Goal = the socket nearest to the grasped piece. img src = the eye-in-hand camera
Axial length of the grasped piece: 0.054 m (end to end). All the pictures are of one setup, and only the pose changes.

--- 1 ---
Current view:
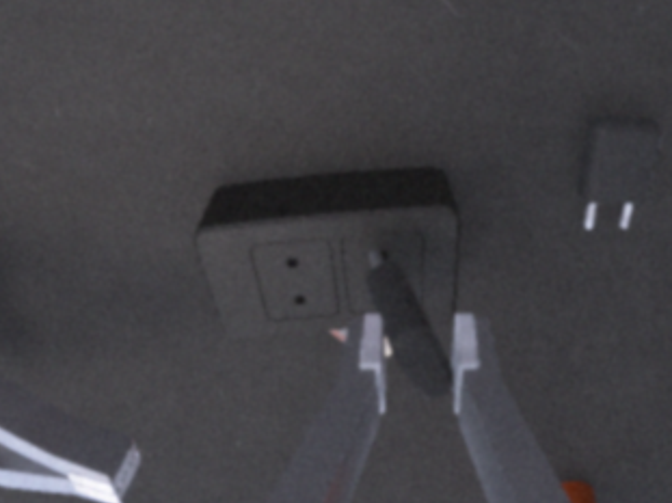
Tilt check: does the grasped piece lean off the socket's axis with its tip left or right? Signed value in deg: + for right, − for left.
-11
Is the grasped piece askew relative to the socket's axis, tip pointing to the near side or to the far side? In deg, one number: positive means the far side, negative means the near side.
2
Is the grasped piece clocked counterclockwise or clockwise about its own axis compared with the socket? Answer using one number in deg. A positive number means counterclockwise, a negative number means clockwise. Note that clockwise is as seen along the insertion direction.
21
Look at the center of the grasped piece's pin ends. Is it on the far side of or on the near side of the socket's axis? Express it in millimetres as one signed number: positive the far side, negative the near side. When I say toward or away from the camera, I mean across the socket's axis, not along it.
-4.1
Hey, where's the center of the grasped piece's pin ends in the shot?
[384, 272]
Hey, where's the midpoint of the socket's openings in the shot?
[384, 274]
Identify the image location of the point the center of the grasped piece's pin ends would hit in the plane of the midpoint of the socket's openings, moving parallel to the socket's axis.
[383, 266]

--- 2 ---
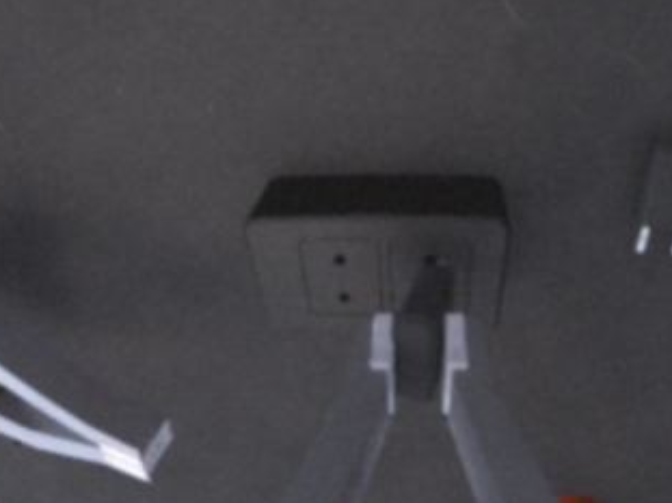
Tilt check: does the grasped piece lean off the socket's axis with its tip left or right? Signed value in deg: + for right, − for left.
10
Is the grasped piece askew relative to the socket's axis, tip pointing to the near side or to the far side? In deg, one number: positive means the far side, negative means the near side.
12
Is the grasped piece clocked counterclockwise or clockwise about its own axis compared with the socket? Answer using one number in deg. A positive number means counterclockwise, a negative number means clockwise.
0
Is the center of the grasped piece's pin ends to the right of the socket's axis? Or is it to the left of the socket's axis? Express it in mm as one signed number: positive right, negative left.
5.0
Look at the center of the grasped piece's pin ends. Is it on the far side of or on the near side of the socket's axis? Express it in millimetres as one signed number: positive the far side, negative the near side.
0.1
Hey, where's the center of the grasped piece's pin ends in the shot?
[442, 284]
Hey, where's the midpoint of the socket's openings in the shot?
[430, 280]
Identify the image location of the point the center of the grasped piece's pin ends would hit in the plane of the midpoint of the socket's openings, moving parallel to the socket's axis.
[442, 281]

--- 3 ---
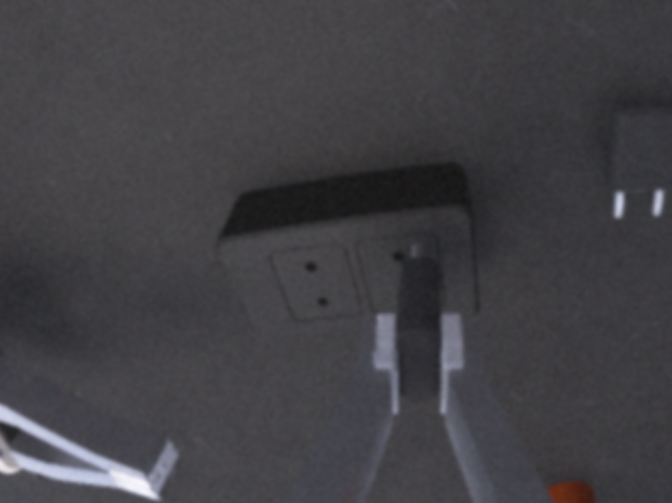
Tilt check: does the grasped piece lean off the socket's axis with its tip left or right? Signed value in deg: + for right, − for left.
1
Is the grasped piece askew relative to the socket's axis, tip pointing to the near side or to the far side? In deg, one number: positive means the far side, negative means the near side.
2
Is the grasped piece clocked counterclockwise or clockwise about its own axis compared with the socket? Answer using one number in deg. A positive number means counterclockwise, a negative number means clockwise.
-7
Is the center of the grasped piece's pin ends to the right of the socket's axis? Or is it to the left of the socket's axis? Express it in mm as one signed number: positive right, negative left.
6.5
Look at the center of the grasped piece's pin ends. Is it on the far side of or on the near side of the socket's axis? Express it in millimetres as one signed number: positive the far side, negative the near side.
-7.0
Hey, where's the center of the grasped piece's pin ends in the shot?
[419, 265]
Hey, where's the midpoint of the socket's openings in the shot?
[402, 275]
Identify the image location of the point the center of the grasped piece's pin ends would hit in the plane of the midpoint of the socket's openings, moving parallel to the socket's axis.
[419, 261]

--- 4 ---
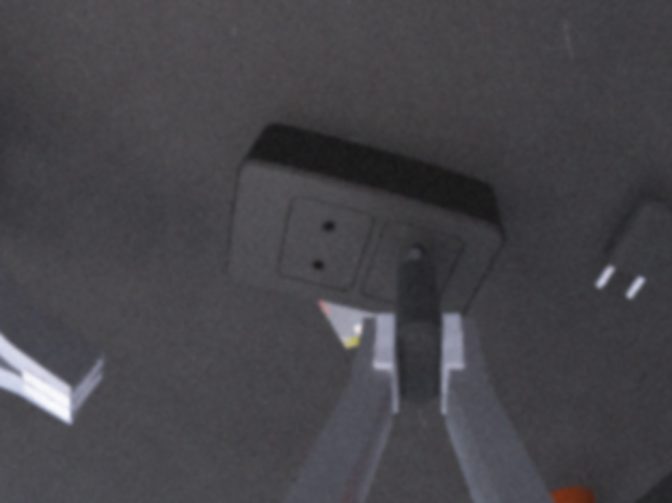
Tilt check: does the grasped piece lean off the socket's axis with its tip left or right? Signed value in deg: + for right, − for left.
-2
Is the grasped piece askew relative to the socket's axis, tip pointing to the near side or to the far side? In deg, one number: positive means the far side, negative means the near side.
6
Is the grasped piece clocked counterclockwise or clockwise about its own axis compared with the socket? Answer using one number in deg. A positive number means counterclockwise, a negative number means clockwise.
19
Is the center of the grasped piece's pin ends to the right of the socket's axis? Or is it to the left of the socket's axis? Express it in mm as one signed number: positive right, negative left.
1.7
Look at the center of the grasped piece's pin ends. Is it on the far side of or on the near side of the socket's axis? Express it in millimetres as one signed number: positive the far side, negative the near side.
0.7
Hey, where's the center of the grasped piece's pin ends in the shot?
[415, 273]
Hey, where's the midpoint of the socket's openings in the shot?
[411, 268]
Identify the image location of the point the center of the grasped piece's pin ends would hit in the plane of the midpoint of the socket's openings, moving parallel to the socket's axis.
[415, 270]

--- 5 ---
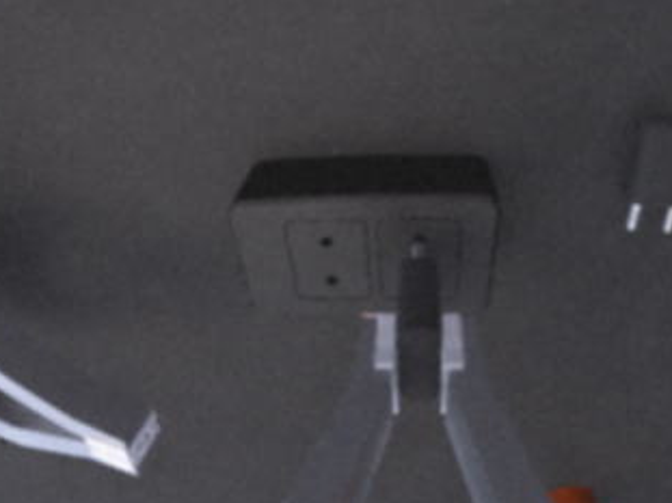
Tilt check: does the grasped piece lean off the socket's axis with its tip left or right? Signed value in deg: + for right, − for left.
0
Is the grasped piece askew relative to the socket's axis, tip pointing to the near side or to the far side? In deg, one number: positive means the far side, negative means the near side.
0
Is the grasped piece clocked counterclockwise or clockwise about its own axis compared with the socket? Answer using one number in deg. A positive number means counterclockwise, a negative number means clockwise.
0
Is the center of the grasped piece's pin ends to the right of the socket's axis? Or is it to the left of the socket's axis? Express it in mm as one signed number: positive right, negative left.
0.0
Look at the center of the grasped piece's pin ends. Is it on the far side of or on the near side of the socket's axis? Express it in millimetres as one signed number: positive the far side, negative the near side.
0.0
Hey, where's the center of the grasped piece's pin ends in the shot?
[419, 265]
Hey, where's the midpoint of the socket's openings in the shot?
[419, 261]
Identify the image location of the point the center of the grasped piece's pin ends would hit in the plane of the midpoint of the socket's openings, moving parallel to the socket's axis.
[419, 261]
